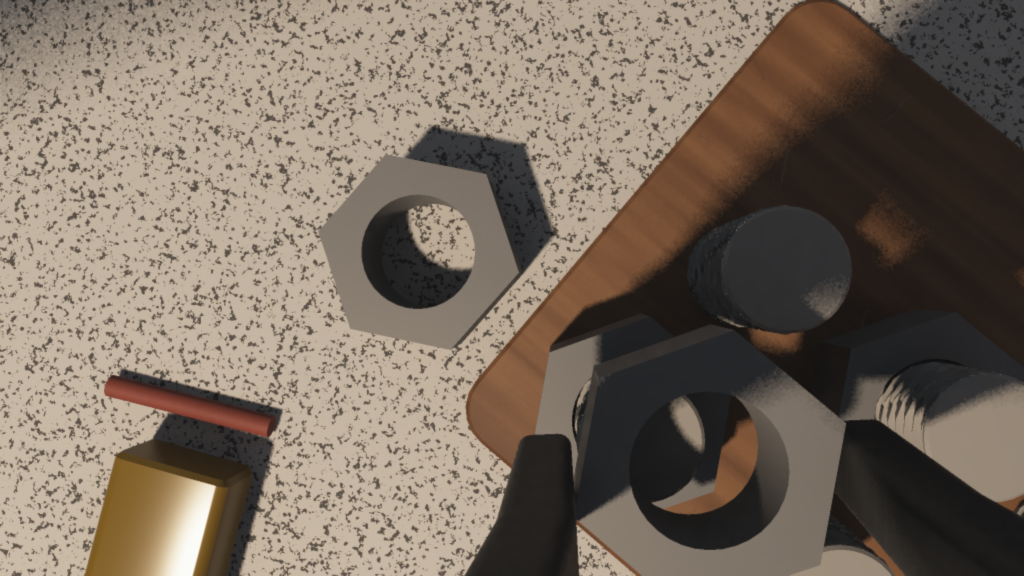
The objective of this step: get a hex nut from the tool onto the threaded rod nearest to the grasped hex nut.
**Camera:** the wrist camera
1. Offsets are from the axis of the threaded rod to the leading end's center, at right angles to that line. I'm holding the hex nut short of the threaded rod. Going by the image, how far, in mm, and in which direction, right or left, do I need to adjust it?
8.3 mm, left
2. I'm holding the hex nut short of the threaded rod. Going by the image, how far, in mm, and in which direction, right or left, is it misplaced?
8.3 mm, right
